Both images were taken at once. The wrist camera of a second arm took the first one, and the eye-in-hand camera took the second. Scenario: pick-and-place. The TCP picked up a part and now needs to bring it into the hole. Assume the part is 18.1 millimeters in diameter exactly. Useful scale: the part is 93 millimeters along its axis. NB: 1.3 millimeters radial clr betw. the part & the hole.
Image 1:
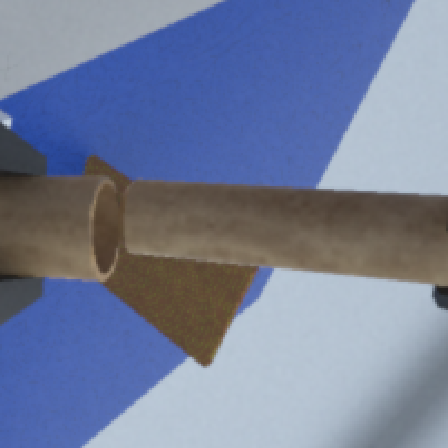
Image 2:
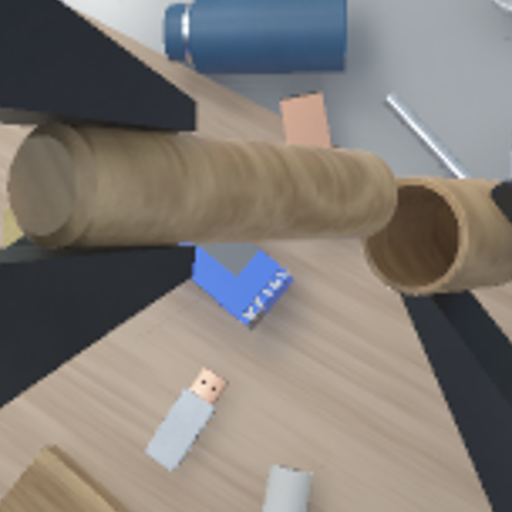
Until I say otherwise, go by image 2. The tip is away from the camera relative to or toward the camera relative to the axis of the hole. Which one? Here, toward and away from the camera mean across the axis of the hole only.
away
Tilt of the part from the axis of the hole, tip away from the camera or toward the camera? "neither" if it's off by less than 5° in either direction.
neither
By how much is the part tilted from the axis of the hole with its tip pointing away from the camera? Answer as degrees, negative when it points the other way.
4
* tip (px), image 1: [127, 215]
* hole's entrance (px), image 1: [106, 228]
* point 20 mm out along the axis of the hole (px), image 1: [197, 231]
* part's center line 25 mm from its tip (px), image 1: [234, 223]
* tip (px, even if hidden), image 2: [361, 194]
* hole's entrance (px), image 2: [411, 236]
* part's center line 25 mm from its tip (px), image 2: [297, 192]
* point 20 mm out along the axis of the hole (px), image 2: [356, 238]
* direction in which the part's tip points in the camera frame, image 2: [0.67, 0.00, 0.74]
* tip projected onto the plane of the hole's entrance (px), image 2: [364, 194]
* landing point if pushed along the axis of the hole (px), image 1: [123, 215]
